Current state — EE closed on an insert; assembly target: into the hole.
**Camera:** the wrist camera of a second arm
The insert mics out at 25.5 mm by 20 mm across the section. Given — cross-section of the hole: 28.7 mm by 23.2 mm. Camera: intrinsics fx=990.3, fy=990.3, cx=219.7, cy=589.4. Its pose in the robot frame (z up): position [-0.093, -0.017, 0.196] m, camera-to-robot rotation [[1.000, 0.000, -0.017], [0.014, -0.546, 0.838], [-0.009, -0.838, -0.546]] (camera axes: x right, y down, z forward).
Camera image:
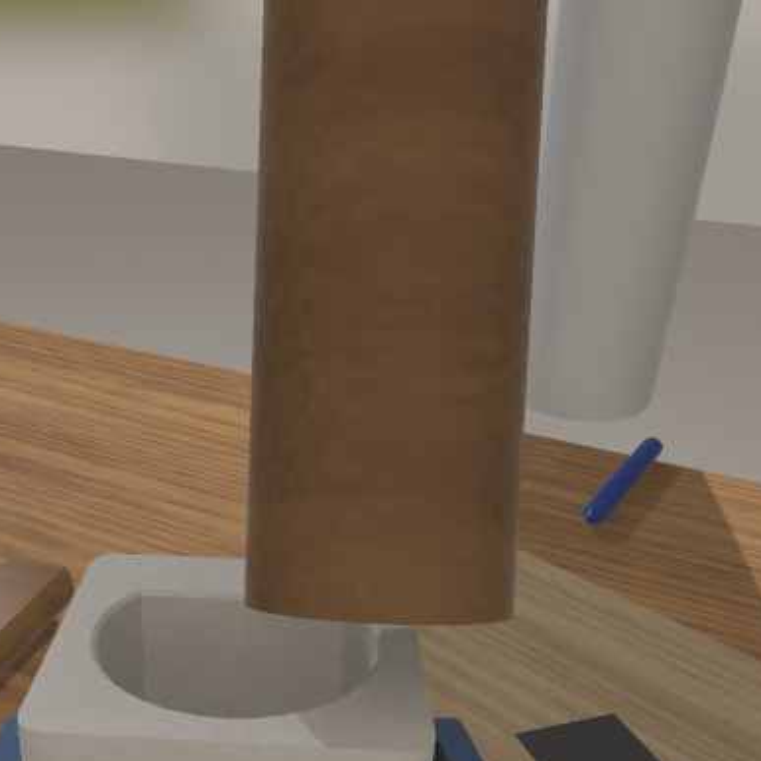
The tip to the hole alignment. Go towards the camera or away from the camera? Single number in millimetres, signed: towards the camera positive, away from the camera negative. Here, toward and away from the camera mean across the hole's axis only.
-1.7

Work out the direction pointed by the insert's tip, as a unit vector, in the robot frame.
[-0.03, -0.47, -0.88]

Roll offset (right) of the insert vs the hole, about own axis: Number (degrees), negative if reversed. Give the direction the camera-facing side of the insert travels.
12

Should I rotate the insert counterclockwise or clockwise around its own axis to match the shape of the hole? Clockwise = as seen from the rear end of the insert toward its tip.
Clockwise

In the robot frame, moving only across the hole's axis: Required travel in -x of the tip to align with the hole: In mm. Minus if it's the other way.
13.4

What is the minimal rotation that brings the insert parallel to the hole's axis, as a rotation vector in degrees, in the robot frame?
[22, -1, 0]

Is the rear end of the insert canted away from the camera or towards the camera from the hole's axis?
Away
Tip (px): (376, 608)
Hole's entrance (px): (236, 635)
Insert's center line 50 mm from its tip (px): (400, 68)
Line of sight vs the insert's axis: 84 degrees
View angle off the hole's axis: 60 degrees
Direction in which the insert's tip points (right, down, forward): [-0.03, 1.00, 0.09]
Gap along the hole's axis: 4.7 mm
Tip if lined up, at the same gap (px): (237, 593)
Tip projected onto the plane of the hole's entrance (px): (372, 650)
